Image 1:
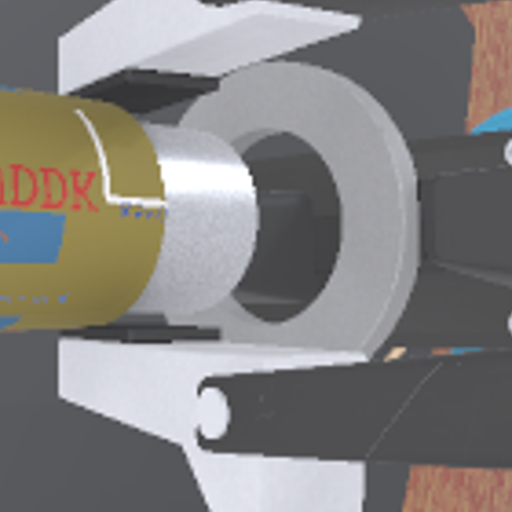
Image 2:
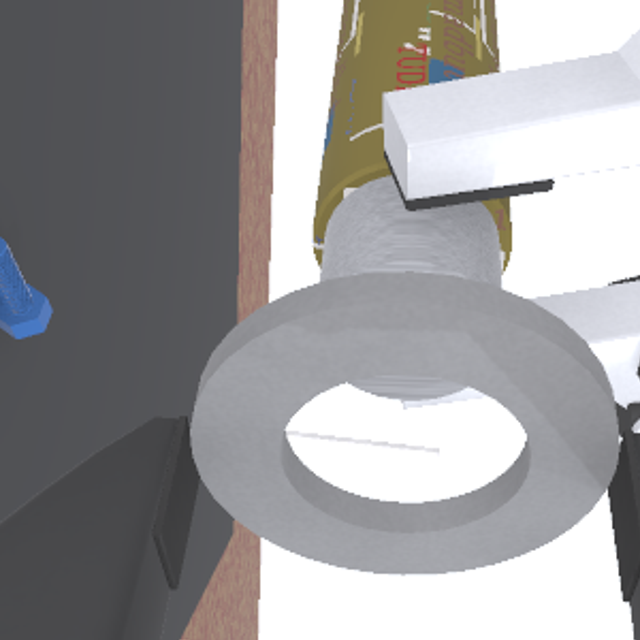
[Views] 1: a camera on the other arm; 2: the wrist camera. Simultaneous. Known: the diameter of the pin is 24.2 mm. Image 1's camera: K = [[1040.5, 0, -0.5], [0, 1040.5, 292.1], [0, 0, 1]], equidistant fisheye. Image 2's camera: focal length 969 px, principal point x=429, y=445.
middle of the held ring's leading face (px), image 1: x=262, y=226
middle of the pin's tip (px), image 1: x=188, y=221
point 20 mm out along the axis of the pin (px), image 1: x=281, y=228
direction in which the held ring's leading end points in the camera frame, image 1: [-0.81, 0.00, -0.59]
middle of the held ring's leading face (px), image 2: x=406, y=430
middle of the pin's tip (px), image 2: x=409, y=336
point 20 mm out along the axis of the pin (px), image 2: x=405, y=458
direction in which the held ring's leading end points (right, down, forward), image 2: [0.01, -0.77, 0.64]
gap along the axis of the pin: 16 mm
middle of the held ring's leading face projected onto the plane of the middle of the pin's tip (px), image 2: x=409, y=336
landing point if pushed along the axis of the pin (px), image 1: x=188, y=221
